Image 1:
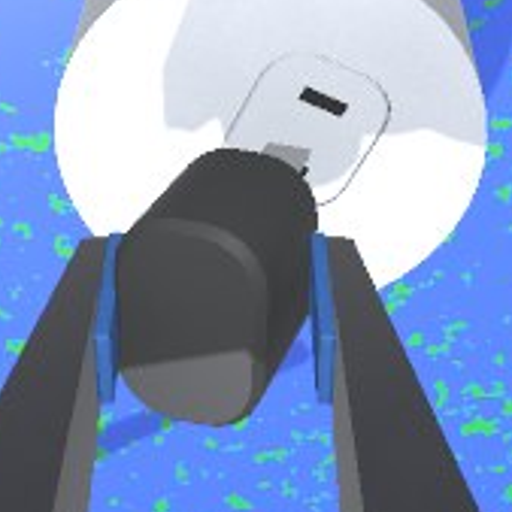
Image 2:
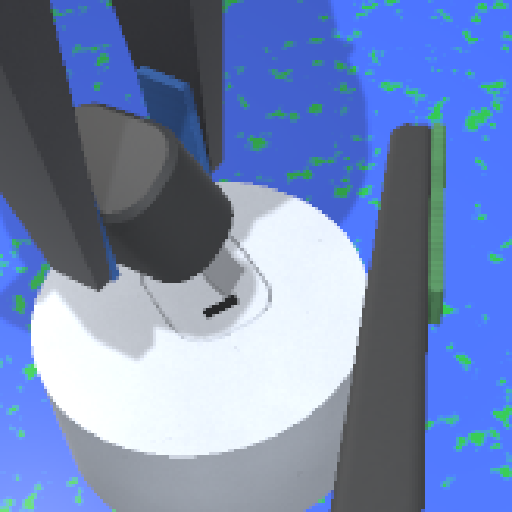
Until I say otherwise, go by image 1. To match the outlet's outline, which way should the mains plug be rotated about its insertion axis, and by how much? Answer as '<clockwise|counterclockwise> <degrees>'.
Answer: clockwise 26

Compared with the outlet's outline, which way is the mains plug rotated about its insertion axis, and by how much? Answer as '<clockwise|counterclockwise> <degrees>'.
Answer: counterclockwise 26

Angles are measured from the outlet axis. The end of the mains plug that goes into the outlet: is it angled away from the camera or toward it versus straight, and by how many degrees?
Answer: Away from the camera, 10°

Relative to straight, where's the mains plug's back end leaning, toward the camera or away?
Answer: It's leaning toward the camera.

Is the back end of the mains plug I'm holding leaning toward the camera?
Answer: Yes.

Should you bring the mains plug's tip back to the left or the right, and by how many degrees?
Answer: The left, 17°

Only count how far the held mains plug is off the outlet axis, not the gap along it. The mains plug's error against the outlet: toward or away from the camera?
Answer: Away

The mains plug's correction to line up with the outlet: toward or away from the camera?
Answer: Toward

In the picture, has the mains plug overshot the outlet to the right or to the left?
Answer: It has overshot to the left.

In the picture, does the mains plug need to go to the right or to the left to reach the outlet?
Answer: It needs to go to the right.
